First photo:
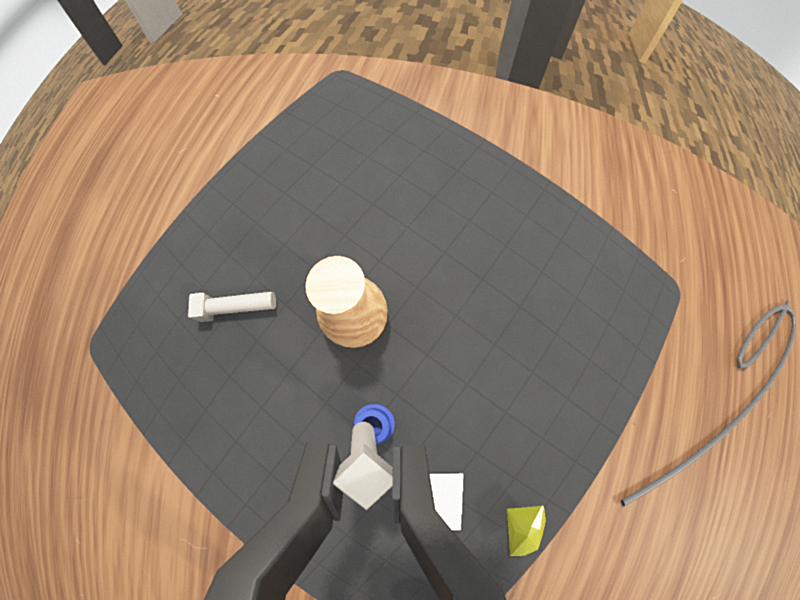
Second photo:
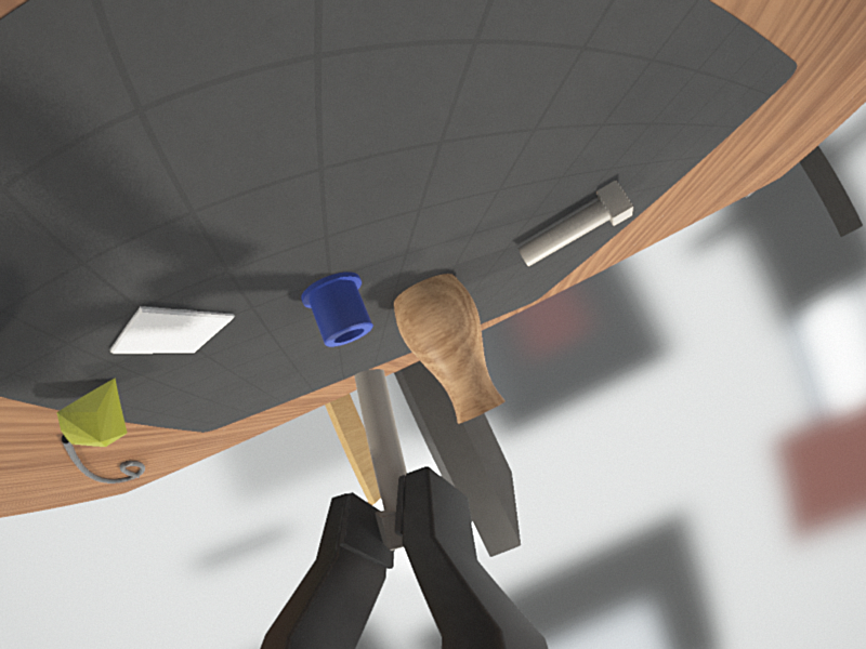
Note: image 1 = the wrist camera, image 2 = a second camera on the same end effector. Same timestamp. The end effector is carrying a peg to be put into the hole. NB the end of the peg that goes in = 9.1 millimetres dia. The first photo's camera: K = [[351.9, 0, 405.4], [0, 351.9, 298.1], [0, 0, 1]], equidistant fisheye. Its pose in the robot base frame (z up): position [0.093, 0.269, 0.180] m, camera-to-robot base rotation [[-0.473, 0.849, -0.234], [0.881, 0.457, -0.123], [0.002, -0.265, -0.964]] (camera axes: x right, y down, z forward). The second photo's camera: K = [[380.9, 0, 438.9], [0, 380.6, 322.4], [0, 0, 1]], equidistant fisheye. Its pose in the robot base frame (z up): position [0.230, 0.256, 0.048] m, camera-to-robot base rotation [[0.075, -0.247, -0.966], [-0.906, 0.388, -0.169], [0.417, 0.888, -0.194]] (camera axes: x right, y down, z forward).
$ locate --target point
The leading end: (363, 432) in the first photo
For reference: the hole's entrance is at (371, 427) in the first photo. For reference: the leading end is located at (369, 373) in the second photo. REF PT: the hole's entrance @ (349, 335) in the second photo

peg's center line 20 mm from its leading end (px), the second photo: (383, 439)
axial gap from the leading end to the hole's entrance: 13.6 mm
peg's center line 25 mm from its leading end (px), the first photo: (363, 452)
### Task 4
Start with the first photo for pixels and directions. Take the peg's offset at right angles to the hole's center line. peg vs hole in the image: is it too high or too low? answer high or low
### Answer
low
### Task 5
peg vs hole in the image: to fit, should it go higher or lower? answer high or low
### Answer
high
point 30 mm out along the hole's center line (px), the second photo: (387, 425)
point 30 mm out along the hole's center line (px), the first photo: (363, 434)
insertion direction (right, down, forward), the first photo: [0.00, 0.26, 0.96]
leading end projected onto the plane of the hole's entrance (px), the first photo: (366, 429)
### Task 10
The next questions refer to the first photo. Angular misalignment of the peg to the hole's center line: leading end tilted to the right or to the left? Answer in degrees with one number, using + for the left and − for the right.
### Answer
7.0
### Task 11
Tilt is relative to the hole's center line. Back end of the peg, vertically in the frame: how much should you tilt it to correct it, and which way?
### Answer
10.5°, up
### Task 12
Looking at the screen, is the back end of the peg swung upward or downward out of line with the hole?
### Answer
downward
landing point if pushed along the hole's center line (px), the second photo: (352, 332)
